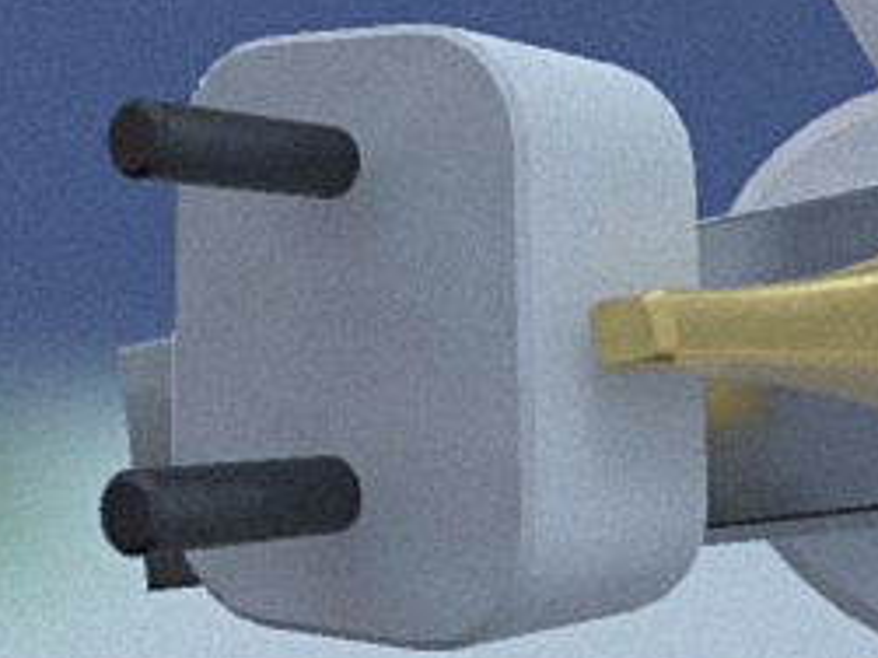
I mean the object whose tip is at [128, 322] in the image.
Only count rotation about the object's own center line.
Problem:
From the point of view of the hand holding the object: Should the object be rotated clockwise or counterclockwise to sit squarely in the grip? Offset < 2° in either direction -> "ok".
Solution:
Clockwise
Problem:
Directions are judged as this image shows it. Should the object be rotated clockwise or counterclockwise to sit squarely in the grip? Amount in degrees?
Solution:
Counterclockwise, 10.8°
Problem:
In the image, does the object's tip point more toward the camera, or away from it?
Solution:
Toward
